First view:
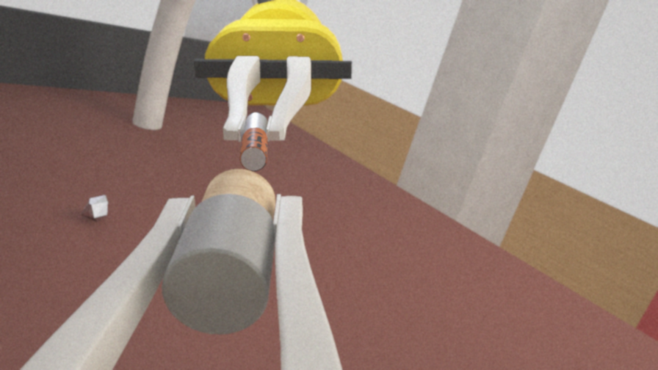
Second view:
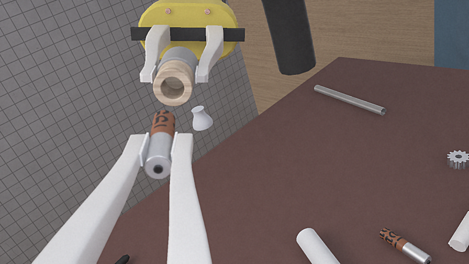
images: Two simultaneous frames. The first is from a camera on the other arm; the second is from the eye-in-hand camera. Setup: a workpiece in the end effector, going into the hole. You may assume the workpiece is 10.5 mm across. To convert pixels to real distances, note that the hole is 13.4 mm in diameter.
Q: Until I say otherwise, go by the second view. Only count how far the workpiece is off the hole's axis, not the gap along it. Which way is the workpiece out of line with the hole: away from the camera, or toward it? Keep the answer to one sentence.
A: It is out of line away from the camera.

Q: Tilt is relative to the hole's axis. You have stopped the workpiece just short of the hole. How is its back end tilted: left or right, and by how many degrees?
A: Right, 4°

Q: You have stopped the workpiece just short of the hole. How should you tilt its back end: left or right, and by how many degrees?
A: Left, 4°

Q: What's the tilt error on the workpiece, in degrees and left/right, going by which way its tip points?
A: 4° left

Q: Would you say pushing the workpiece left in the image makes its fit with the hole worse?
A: No
